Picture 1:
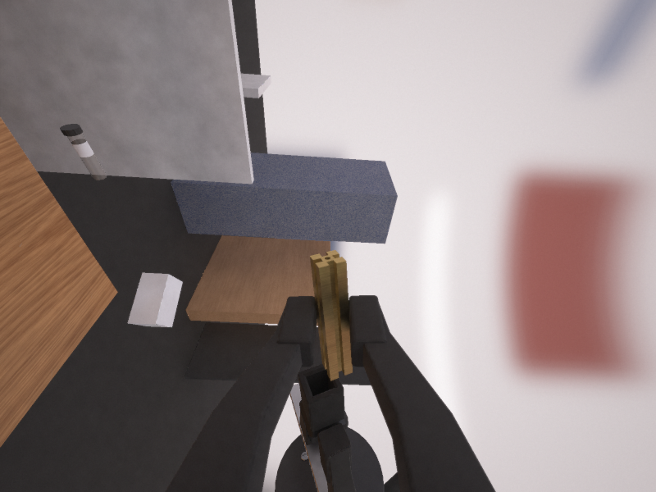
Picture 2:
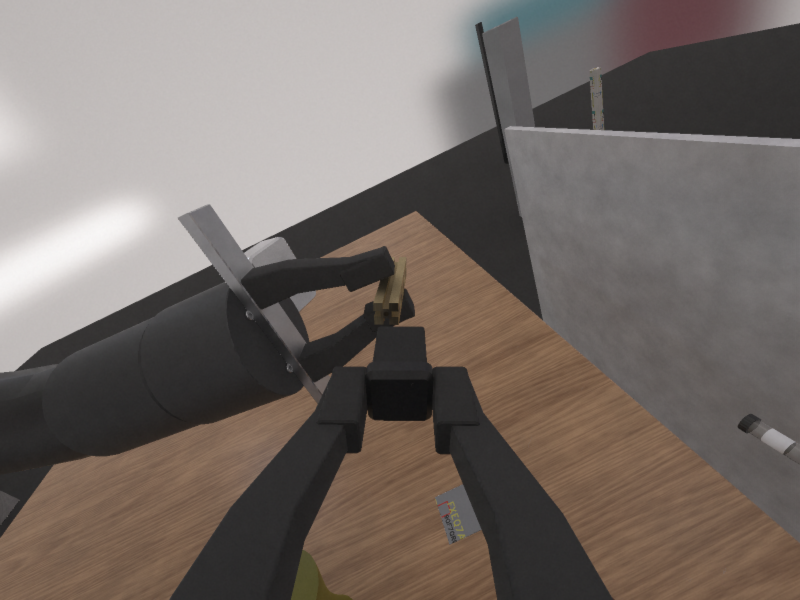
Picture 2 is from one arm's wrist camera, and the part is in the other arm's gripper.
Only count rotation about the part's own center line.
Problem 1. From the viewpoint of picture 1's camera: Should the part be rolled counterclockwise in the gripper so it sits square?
No
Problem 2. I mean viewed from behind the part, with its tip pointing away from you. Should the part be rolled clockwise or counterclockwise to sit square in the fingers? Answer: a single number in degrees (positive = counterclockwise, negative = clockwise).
-23
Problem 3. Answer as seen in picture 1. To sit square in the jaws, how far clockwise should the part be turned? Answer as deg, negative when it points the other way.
23
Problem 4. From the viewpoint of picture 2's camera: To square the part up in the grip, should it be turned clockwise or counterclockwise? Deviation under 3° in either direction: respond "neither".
Counterclockwise
